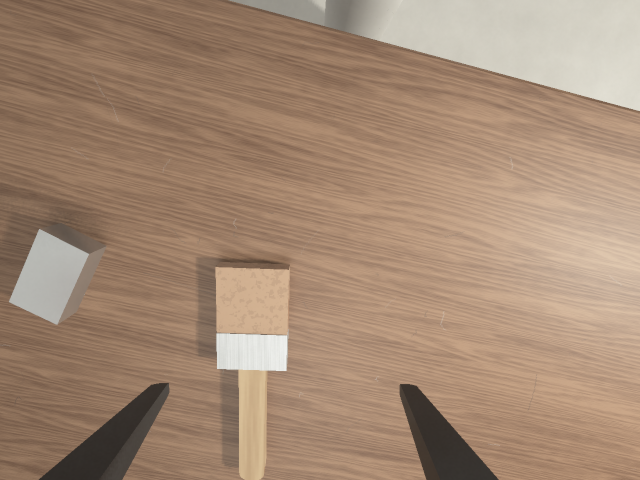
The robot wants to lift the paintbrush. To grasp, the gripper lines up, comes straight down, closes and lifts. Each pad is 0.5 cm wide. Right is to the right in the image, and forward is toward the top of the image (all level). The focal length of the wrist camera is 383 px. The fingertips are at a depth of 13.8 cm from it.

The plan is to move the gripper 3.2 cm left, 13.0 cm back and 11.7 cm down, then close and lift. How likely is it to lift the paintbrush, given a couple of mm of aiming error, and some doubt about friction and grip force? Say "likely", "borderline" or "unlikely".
likely
